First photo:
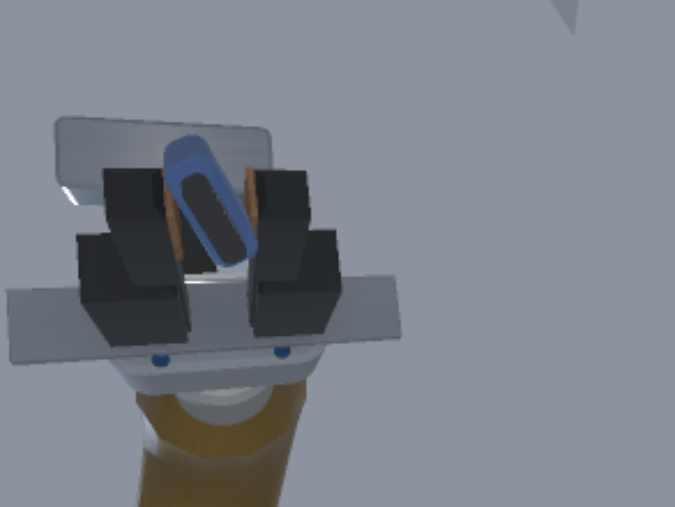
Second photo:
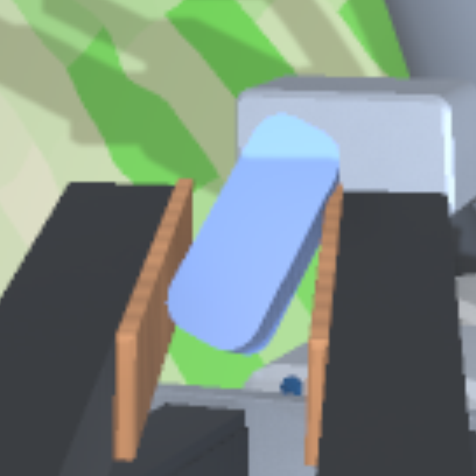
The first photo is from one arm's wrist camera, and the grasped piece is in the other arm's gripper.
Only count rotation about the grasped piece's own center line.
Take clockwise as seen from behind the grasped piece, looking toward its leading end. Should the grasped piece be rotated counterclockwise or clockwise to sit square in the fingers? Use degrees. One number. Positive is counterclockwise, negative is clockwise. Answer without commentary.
25
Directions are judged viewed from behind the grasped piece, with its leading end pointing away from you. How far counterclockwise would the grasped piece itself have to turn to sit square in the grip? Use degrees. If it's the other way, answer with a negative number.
25
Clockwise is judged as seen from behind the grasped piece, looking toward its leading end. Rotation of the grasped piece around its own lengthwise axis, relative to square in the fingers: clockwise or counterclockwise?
clockwise
